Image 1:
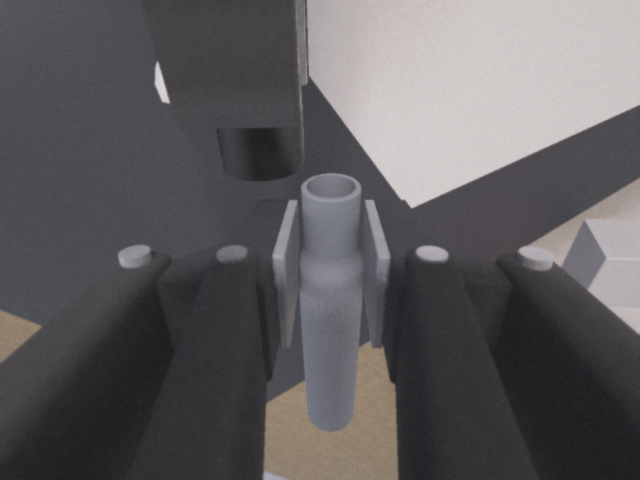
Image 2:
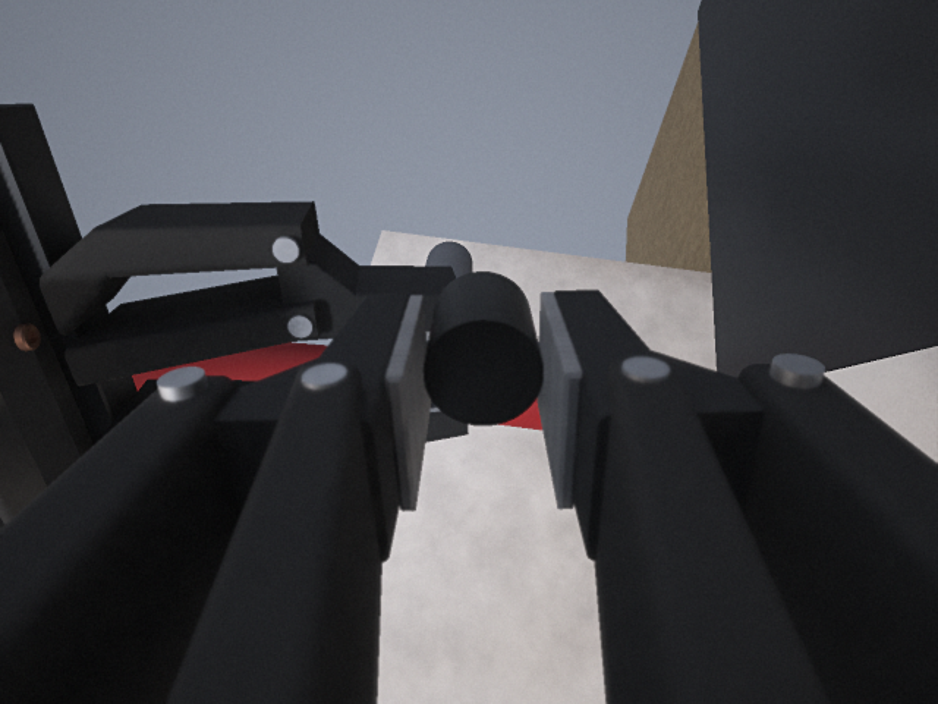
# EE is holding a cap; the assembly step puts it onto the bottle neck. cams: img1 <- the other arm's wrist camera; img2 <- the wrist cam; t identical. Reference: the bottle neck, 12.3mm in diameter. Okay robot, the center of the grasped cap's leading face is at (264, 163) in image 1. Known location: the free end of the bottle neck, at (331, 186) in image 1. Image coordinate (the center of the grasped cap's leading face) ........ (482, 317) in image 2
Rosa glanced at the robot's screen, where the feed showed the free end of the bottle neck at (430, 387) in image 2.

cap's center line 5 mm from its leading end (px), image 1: (262, 142)
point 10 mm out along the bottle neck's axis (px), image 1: (331, 138)
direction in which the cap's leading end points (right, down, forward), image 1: [0.02, 0.81, 0.59]
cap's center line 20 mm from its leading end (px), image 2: (483, 366)
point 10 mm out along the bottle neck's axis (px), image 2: (426, 414)
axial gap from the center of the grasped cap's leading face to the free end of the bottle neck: 0.1 mm
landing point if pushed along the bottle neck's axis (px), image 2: (482, 317)
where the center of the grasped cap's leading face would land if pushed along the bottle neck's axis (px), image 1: (264, 164)

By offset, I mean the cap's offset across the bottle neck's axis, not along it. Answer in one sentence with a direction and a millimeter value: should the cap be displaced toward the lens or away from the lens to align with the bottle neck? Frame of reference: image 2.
It should be displaced 16.5 mm away from the lens.

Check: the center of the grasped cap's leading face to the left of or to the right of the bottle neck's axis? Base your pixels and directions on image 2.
right

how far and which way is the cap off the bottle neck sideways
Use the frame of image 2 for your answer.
9.0 mm right
